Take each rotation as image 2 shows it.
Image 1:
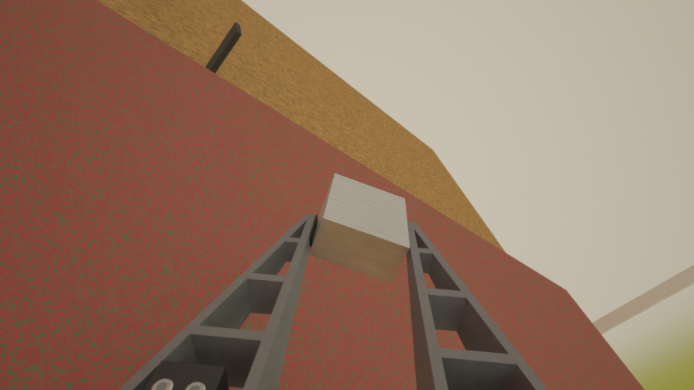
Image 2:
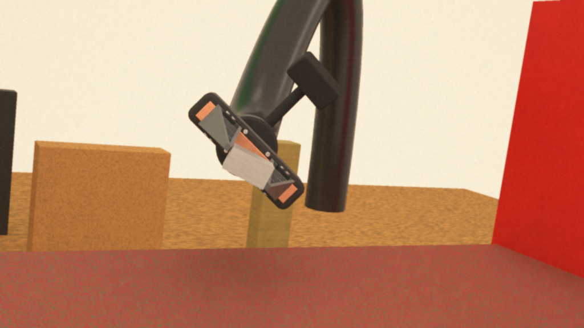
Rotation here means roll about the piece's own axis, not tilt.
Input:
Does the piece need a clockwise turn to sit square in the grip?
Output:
yes
